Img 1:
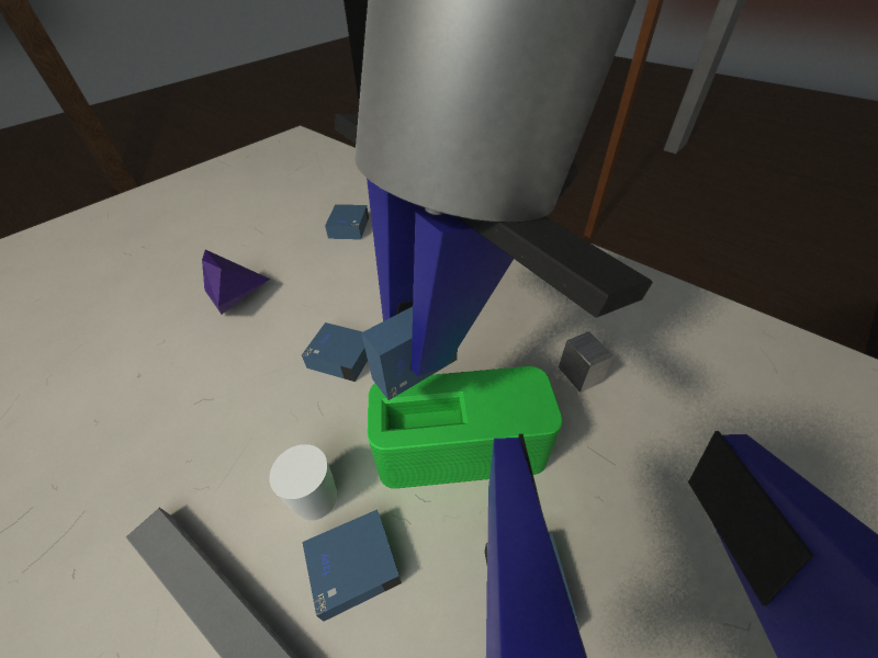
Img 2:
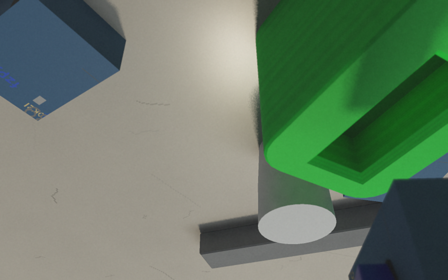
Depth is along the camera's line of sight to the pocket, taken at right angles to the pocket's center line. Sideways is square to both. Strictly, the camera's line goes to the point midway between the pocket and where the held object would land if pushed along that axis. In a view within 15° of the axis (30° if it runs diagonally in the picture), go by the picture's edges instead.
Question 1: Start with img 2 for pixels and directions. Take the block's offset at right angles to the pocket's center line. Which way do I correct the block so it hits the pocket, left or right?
right
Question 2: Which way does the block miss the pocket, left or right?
left
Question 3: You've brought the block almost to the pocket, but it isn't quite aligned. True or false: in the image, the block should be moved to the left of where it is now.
False
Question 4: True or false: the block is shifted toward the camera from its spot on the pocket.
True
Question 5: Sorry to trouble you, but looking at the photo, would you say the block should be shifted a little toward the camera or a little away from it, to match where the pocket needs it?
away
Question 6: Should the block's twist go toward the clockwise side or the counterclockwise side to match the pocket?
clockwise
